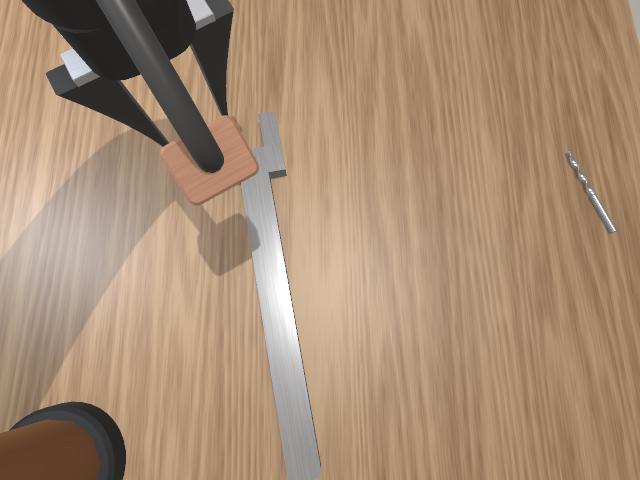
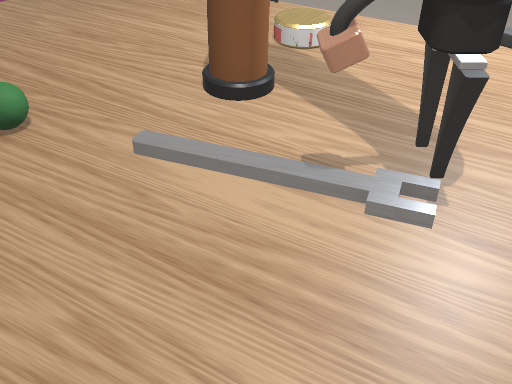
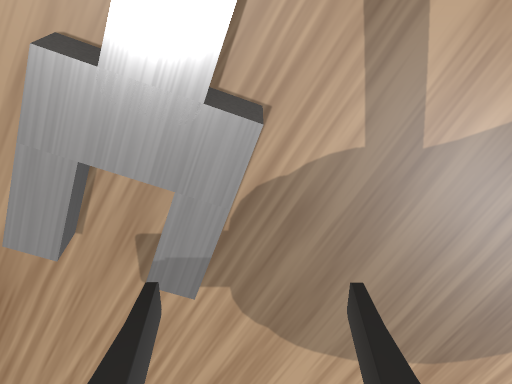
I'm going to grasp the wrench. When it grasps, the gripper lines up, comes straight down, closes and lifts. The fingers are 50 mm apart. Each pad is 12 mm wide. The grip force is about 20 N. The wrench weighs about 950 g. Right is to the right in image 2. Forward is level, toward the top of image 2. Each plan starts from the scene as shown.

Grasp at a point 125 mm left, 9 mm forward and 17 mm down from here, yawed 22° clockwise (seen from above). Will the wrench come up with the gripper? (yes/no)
yes

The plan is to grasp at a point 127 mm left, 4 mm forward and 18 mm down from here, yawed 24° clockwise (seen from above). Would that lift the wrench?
Yes.

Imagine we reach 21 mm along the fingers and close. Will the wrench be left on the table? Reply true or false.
true
